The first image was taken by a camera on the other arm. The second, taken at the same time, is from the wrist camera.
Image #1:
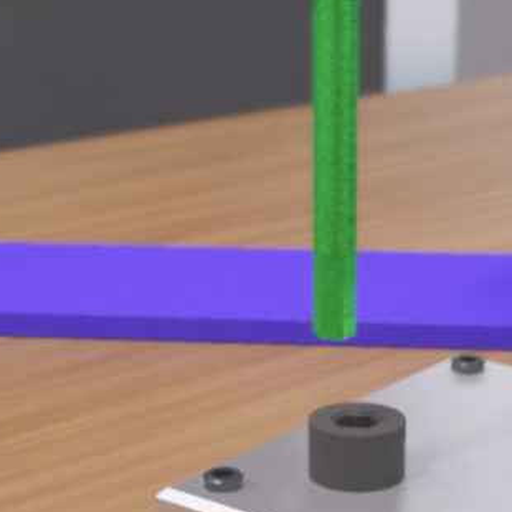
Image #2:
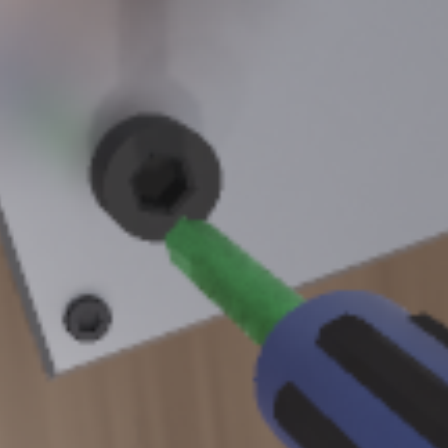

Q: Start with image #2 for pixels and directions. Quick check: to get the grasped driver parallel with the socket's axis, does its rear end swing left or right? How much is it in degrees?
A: 0°
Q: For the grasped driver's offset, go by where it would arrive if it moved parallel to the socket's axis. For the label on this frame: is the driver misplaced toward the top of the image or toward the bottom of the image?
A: Bottom
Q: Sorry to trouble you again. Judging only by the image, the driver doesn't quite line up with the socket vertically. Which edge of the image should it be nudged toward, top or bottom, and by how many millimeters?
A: Top, 3.3 mm
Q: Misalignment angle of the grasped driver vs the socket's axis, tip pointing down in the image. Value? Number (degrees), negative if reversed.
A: 0
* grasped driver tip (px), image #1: x=334, y=334
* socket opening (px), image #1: x=357, y=418
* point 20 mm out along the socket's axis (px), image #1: x=358, y=252
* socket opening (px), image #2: x=162, y=183
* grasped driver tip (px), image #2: x=189, y=241
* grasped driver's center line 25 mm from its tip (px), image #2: x=267, y=310
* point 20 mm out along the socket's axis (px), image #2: x=217, y=227
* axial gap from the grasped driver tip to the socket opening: 10.8 mm
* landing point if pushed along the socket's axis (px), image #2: x=161, y=217
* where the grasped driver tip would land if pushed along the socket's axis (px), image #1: x=333, y=424
